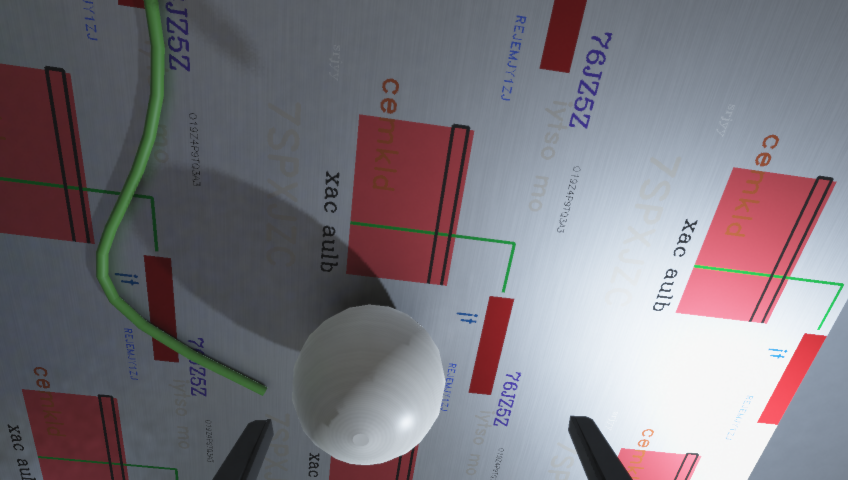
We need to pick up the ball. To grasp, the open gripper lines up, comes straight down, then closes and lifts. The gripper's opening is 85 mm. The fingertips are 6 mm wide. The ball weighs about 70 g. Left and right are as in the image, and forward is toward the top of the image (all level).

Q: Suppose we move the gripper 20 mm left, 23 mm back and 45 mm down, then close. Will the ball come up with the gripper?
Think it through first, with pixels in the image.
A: Open fingertips: (264, 386) and (478, 383)
Their height above the table: 33 mm
Way in: clear.
The fingers overlap it by 27 mm from their tips.
Width at the pads: 59 mm
Once gripped, the pads press on it about 10° from head-on.
Weight: about 70 g
Center of mass: (369, 380), 1 mm horizontally from the middle of where it's gripped
The pads can hold that.
Answer: Yes

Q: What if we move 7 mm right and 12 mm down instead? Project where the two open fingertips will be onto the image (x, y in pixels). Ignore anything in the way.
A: (305, 397) and (577, 393)

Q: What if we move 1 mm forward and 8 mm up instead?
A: (262, 445) and (578, 441)
